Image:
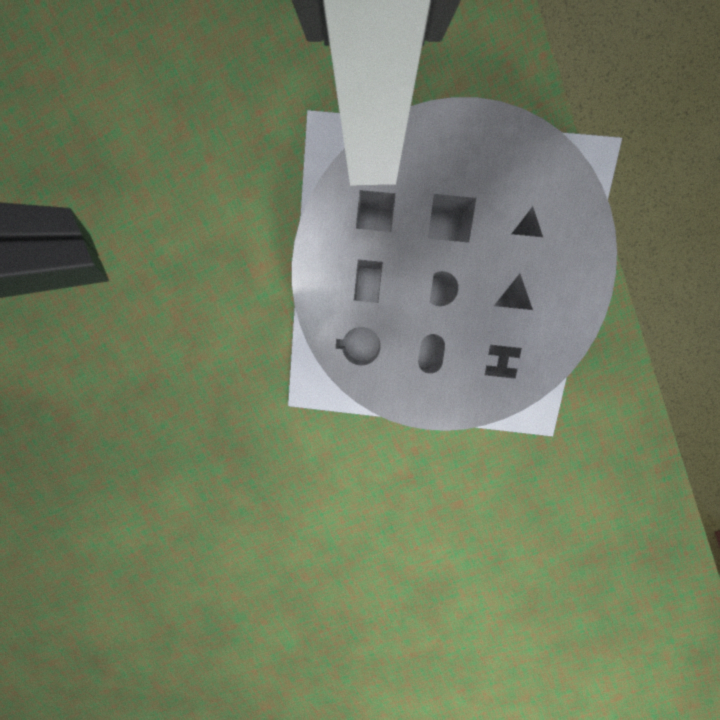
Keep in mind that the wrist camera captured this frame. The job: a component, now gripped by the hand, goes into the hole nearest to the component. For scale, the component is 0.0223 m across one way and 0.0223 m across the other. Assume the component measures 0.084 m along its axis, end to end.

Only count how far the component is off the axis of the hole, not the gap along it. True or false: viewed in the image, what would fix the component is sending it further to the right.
True
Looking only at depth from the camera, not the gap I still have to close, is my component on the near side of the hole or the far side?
It's on the far side.
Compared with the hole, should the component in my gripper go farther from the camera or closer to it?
It should go closer to the camera.
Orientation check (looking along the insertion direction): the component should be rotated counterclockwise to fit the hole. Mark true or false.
False
